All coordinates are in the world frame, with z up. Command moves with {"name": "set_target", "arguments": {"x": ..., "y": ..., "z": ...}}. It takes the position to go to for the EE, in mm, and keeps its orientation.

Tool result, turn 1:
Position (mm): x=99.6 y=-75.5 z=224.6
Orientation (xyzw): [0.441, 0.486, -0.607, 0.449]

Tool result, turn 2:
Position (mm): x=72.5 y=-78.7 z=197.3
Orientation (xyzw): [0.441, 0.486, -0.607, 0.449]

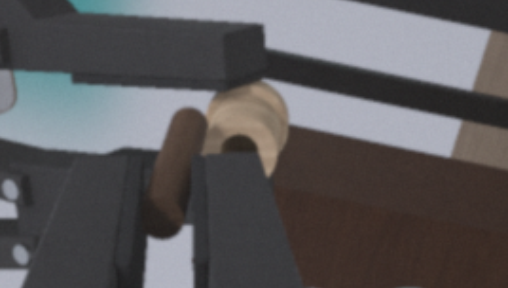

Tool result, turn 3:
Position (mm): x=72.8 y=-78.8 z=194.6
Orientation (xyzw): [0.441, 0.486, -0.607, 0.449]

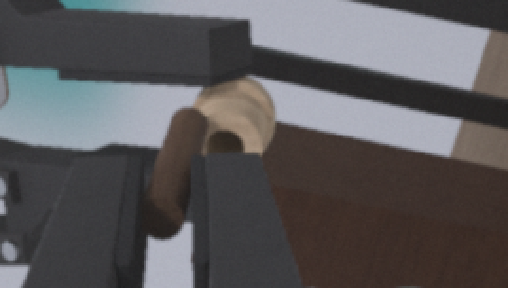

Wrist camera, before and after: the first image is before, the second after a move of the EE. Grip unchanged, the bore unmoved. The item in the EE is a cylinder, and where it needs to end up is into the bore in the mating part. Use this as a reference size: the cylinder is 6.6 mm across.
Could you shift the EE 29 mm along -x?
{"name": "set_target", "arguments": {"x": 43.8, "y": -78.8, "z": 194.6}}
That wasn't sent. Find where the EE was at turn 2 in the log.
x=72.5 y=-78.7 z=197.3
